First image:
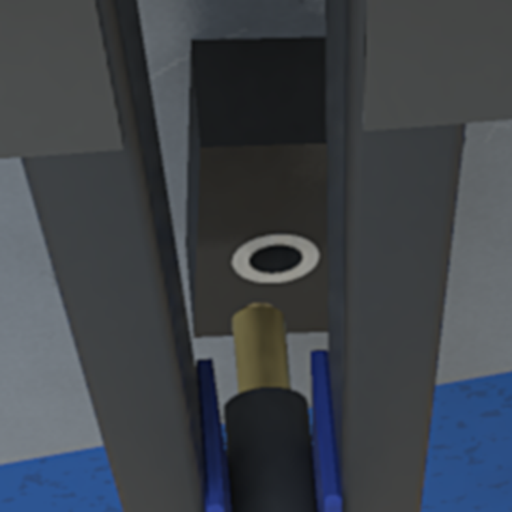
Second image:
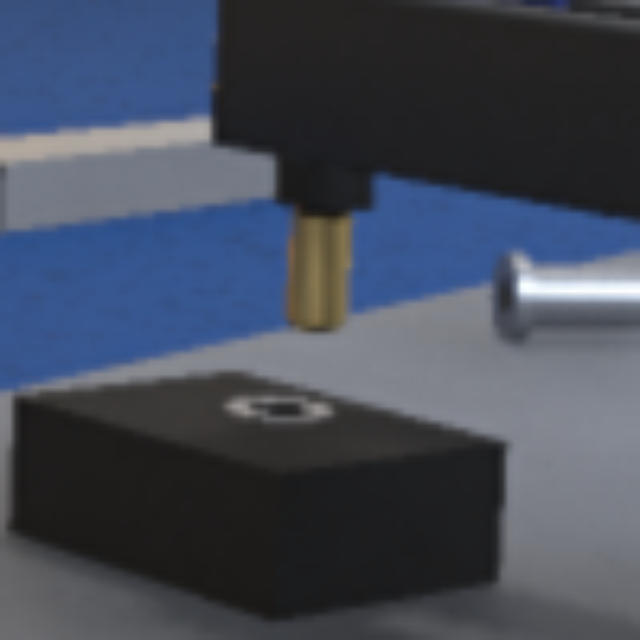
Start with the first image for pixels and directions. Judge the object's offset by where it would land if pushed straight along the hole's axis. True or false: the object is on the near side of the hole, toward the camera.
True
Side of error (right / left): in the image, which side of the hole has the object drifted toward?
Left
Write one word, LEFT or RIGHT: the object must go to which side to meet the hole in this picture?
RIGHT
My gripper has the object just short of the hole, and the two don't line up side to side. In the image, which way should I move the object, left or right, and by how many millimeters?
Right, 2.4 mm
